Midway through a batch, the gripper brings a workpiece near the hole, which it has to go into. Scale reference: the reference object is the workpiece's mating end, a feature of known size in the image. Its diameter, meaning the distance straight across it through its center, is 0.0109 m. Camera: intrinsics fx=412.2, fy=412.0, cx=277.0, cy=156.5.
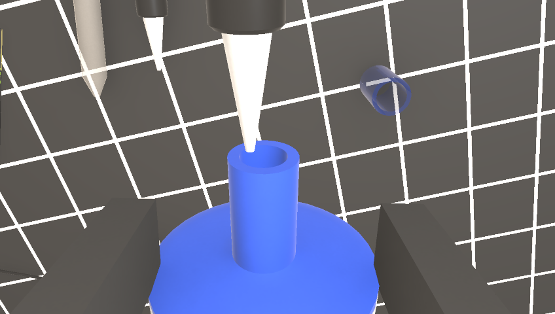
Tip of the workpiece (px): (250, 150)
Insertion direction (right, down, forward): [-0.01, 0.88, 0.47]
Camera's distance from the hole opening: 10.0 cm
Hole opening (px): (263, 155)
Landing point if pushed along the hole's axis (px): (250, 155)
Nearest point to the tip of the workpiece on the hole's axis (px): (263, 150)
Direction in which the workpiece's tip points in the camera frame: [-0.01, 0.88, 0.47]
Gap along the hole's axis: 1 mm
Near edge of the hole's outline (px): (263, 167)
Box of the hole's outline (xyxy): [239, 145, 287, 167]
